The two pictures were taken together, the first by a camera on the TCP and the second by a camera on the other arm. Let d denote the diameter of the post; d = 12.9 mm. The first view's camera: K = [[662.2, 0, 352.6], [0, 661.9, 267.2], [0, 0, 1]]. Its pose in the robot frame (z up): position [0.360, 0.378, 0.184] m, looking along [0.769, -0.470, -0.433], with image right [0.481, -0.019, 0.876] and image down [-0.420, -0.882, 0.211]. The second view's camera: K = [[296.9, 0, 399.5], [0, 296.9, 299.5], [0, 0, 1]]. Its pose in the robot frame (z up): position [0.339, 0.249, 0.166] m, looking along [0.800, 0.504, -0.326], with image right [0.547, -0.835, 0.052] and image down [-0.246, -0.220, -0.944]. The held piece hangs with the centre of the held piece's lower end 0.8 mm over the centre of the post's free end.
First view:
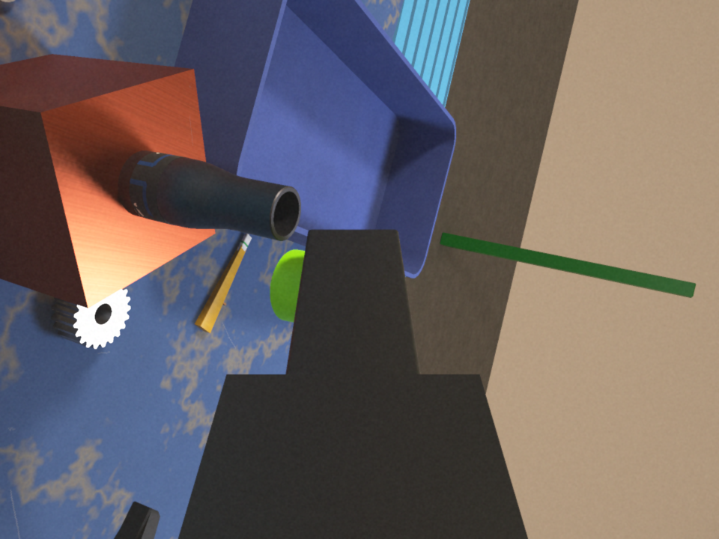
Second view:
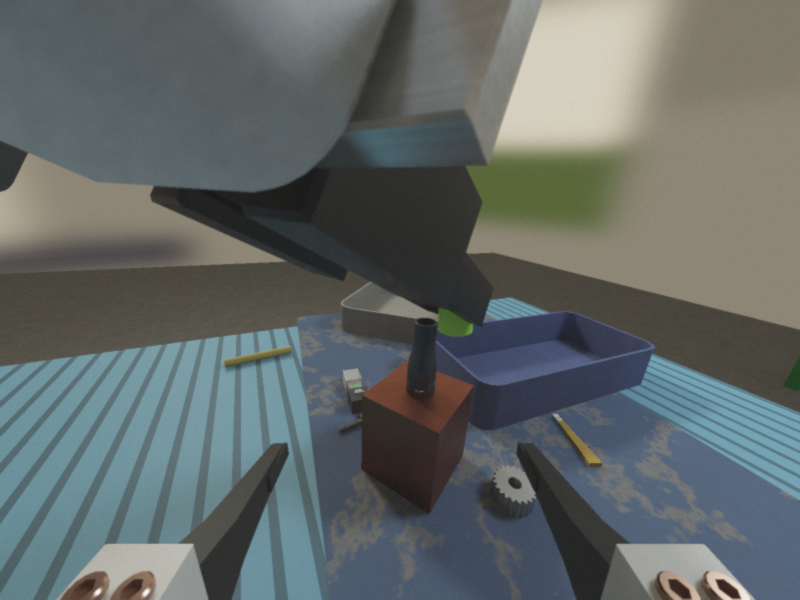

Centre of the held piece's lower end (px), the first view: [290, 284]
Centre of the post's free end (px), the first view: [286, 213]
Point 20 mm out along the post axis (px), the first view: [363, 230]
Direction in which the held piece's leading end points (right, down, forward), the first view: [-0.87, -0.14, 0.47]
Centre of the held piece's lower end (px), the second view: [455, 330]
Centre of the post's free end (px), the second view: [426, 321]
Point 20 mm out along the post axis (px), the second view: [429, 287]
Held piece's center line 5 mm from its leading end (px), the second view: [455, 321]
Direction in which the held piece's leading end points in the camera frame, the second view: [0.01, 0.96, 0.28]
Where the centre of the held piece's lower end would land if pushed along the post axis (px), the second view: [454, 331]
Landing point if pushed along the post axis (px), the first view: [287, 284]
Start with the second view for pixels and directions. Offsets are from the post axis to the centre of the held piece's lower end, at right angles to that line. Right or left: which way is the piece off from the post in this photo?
It's off to the right.
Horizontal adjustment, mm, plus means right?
-15.6 mm
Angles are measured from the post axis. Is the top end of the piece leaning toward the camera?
No
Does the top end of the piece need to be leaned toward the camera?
Yes
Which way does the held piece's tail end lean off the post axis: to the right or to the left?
Left
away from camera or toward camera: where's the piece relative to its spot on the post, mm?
toward camera, 8.7 mm
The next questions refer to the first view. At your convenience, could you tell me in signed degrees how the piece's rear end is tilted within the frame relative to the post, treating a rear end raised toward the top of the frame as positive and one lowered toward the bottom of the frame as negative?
+3.8°
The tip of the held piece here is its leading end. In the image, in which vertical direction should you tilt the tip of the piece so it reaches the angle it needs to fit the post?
Up
